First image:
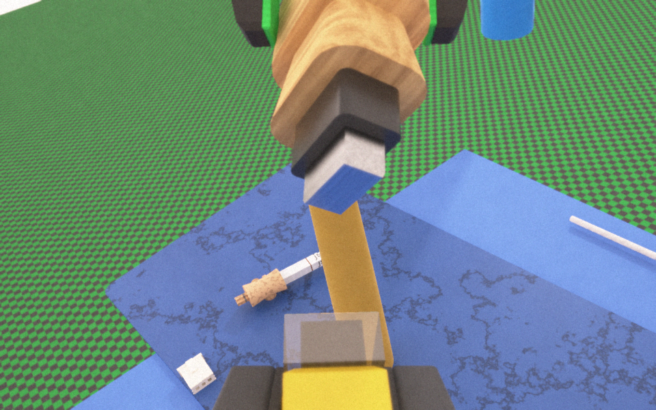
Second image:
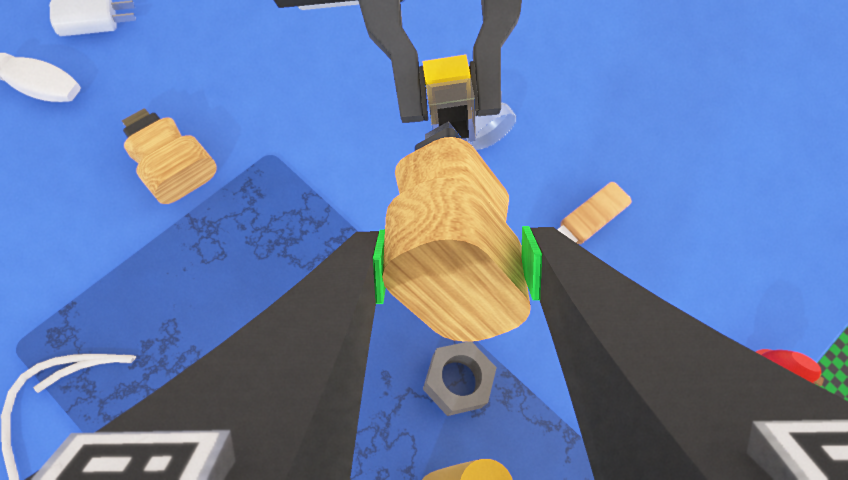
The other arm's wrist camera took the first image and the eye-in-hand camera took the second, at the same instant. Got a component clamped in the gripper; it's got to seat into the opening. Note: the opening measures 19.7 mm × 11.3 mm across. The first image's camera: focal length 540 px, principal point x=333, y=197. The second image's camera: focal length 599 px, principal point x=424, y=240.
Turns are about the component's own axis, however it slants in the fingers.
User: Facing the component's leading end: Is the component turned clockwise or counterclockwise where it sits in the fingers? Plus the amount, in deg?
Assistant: Clockwise, 32°
